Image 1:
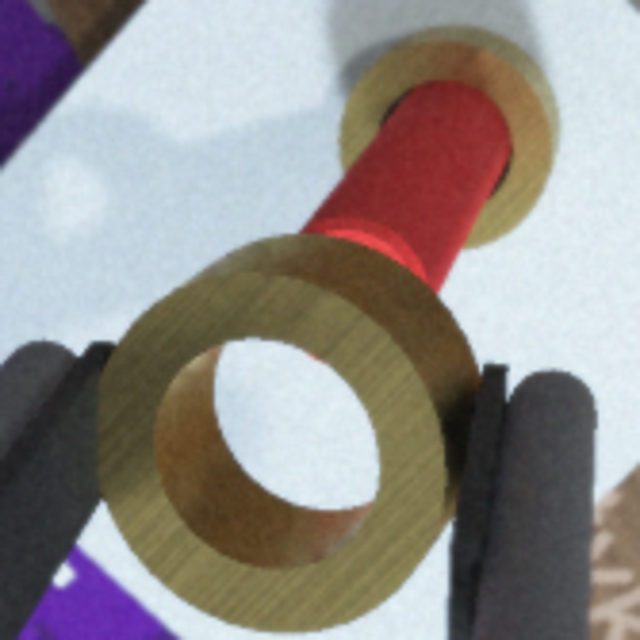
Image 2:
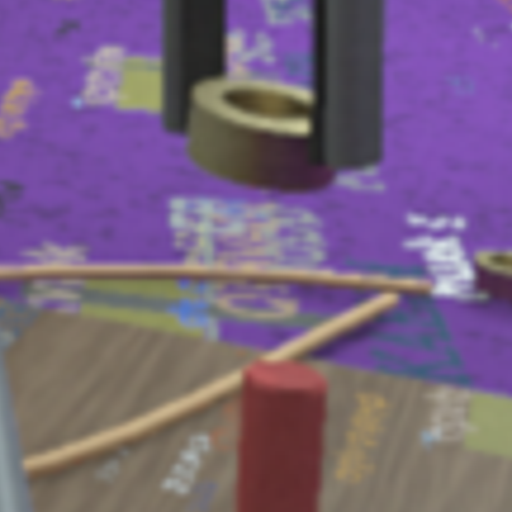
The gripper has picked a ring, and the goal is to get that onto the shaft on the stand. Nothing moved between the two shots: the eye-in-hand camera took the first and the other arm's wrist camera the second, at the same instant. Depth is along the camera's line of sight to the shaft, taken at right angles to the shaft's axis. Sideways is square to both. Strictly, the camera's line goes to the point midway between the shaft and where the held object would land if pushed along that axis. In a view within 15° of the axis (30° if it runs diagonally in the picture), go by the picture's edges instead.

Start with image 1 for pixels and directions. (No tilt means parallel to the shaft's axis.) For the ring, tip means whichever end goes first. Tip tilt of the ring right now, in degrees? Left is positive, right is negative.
-7°
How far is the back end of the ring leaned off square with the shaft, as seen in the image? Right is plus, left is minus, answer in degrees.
-7°
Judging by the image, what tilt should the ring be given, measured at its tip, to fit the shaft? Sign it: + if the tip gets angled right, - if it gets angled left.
-7°
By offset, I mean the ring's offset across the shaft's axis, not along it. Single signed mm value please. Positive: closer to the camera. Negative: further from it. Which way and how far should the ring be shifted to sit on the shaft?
-5
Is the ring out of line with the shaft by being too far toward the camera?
Yes
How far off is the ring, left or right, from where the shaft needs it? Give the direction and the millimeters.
2 mm right
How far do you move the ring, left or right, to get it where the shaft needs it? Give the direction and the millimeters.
2 mm left
